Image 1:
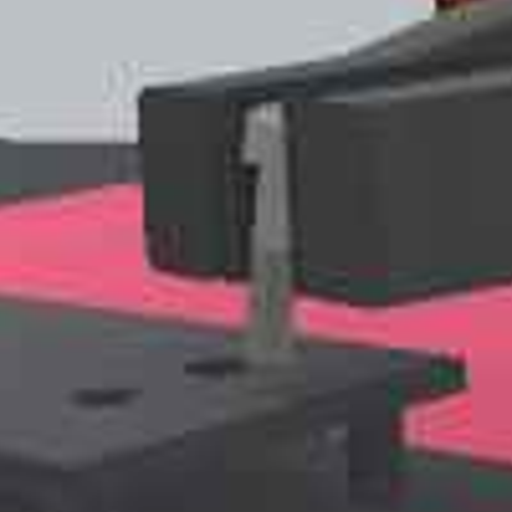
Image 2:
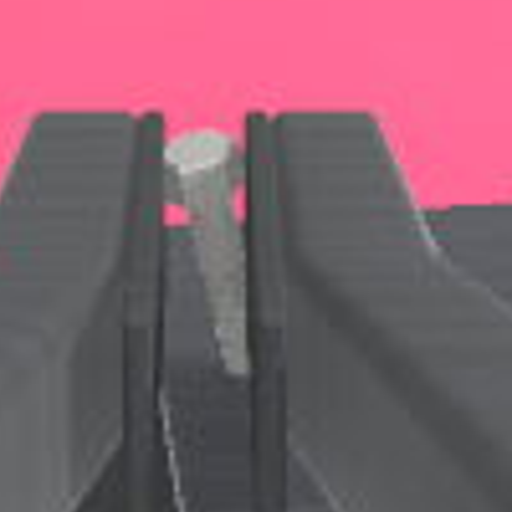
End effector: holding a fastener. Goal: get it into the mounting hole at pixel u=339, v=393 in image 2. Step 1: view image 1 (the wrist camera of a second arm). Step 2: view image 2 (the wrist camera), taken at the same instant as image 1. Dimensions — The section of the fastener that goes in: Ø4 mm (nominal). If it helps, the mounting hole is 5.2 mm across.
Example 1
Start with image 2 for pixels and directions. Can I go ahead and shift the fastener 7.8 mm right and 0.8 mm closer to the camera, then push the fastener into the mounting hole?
Not yet. Tilt the fastener's back end 13° right, pivoting on its tip. Then make that move, and slide it straight in.
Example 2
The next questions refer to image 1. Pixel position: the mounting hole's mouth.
[219, 367]
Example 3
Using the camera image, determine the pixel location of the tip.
[265, 356]
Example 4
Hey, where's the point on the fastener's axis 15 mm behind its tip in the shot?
[284, 180]
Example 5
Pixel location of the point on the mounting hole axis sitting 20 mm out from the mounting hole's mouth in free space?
[205, 128]
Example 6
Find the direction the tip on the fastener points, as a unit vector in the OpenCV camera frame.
[-0.06, 0.96, 0.28]
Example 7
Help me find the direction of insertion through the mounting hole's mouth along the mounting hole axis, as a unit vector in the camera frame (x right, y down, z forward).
[0.07, 0.99, 0.11]
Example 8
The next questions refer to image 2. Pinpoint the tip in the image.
[248, 362]
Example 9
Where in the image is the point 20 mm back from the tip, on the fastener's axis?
[196, 152]
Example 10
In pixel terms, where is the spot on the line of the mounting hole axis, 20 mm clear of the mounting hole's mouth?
[344, 176]
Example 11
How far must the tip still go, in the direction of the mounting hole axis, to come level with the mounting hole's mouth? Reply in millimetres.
2.1 mm
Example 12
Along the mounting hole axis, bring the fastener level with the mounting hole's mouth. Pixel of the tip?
[247, 384]
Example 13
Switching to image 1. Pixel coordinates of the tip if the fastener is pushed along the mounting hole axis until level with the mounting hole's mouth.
[266, 382]
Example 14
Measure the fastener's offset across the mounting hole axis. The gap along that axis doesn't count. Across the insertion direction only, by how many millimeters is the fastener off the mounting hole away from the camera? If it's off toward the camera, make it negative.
-6.8 mm
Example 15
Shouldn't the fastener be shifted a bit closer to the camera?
No
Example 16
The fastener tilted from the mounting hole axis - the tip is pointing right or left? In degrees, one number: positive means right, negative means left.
-9
